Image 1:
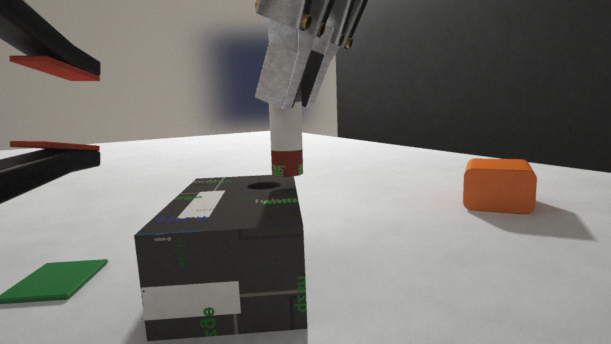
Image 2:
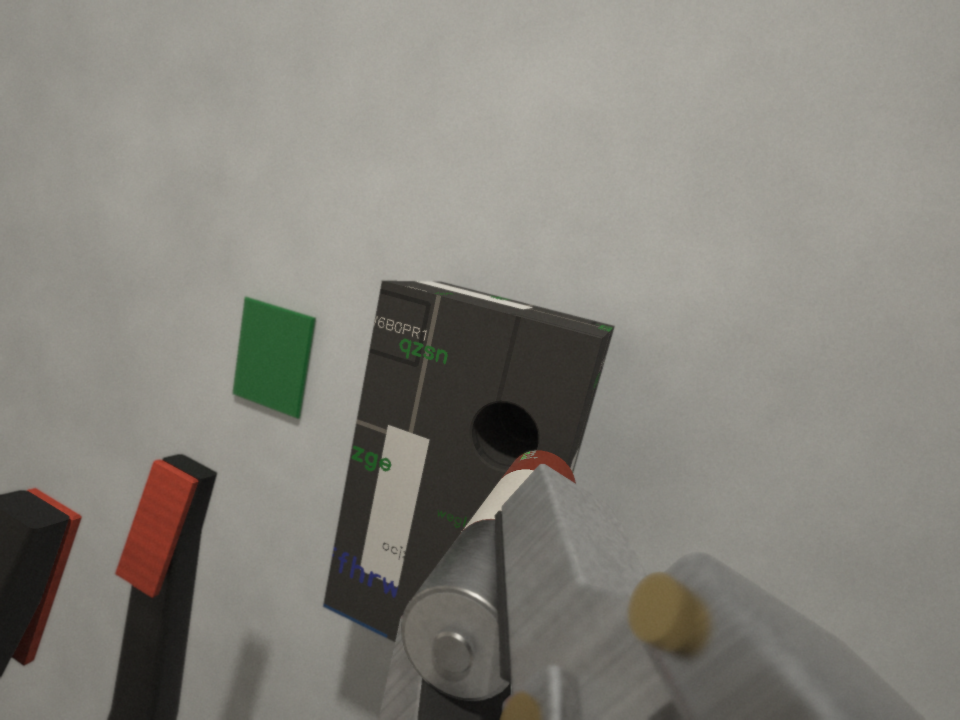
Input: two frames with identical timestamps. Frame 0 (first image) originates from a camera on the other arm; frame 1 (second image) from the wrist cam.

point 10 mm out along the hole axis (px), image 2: x=490, y=450
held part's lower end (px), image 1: x=287, y=174
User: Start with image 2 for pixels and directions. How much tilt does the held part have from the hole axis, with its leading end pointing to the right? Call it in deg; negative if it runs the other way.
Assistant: -1
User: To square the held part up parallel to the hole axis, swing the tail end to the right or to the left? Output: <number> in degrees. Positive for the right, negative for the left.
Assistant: -1
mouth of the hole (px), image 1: x=264, y=185
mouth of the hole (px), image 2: x=504, y=436
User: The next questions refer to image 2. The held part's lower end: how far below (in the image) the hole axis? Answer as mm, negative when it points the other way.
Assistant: 7.3
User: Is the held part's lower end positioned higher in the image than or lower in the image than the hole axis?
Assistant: lower
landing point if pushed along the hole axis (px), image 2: x=546, y=473
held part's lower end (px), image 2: x=541, y=483
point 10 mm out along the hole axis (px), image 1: x=262, y=164
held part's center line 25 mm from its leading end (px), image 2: x=510, y=541
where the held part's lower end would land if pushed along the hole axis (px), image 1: x=288, y=186
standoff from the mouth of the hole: 5.6 mm
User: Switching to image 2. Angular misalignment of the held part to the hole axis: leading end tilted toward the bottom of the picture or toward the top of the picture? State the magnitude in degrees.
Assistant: 1 degree up
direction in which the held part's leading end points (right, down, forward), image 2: [0.32, -0.14, 0.94]
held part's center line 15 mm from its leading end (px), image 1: x=286, y=141
